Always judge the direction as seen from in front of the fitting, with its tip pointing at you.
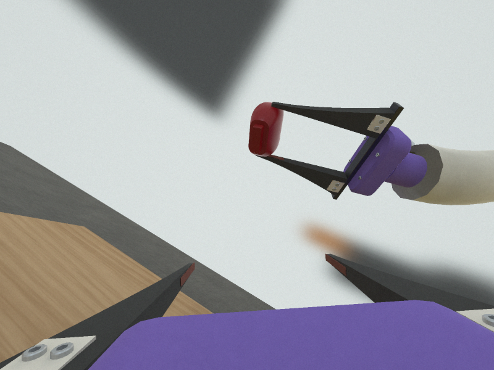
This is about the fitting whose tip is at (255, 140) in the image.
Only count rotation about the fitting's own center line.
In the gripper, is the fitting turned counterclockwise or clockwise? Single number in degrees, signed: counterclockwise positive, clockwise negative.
13

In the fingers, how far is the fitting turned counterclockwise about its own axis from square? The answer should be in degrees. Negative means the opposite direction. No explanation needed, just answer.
13
